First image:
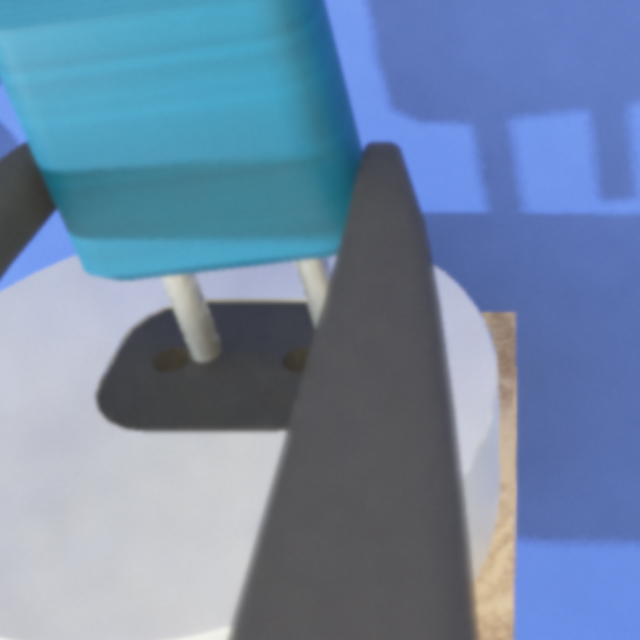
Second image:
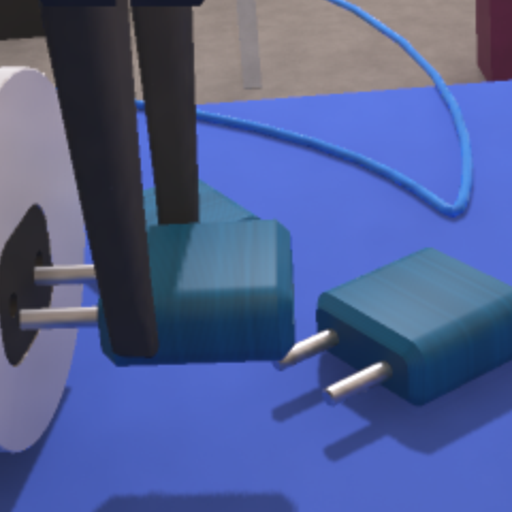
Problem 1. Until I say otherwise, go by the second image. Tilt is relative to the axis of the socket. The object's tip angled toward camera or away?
toward
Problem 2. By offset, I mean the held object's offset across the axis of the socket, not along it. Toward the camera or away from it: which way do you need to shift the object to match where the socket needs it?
Away
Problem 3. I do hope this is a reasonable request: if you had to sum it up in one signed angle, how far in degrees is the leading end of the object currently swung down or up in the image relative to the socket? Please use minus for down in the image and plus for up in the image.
-4°
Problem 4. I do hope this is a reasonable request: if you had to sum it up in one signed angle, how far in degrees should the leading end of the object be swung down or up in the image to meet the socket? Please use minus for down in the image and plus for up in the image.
+4°
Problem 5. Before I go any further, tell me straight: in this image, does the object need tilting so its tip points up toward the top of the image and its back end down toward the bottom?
Yes
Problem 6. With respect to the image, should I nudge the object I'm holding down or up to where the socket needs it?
up
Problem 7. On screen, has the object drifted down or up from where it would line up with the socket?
Down
